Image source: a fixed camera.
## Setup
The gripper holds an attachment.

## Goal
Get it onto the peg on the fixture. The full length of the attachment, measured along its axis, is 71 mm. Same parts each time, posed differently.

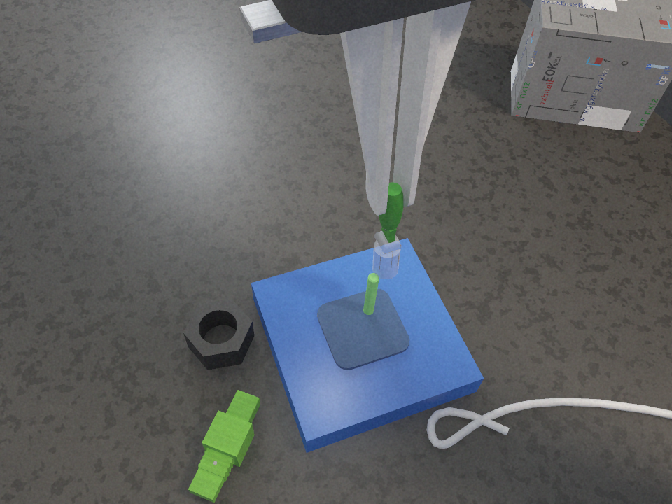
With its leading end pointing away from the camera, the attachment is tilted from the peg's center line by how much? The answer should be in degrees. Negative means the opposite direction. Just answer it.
-1

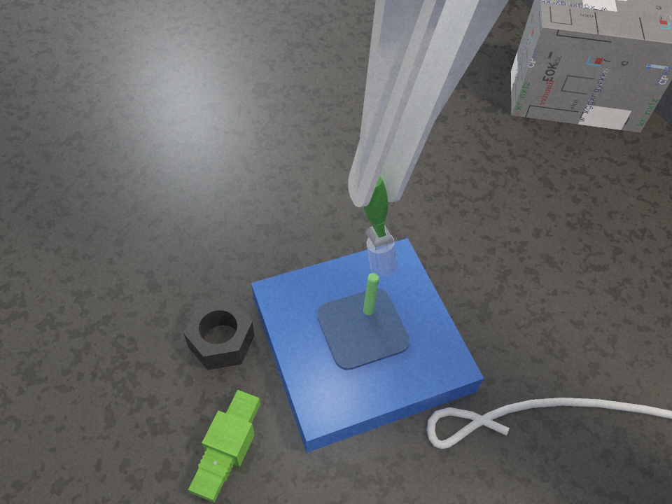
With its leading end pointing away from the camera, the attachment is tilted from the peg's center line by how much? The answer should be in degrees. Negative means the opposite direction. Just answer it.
-1

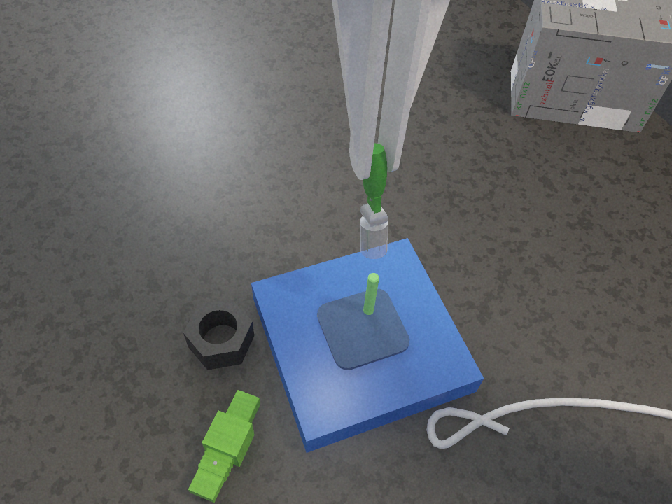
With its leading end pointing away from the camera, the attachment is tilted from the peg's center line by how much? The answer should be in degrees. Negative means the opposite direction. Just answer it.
-10

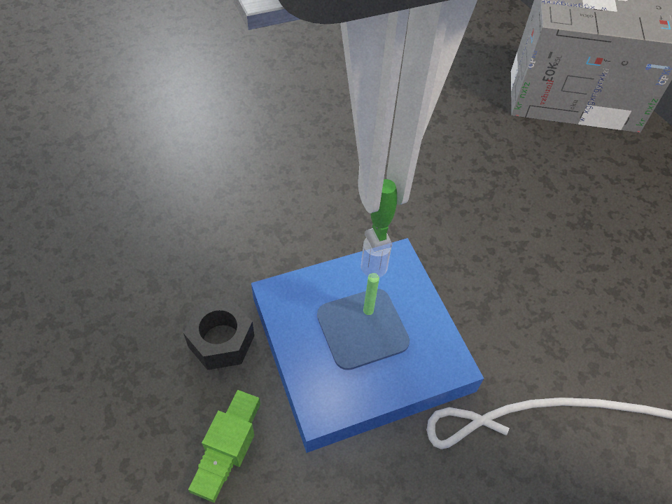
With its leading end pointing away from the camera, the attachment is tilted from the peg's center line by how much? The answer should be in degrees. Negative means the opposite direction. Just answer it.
0

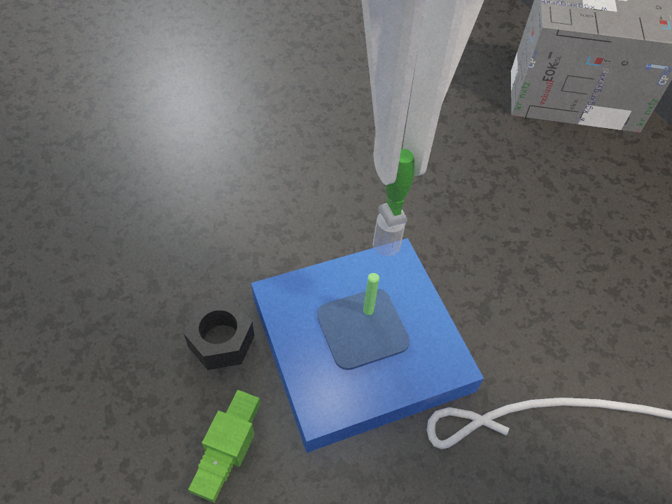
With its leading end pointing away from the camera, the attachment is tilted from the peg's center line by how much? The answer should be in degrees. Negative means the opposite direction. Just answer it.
-1
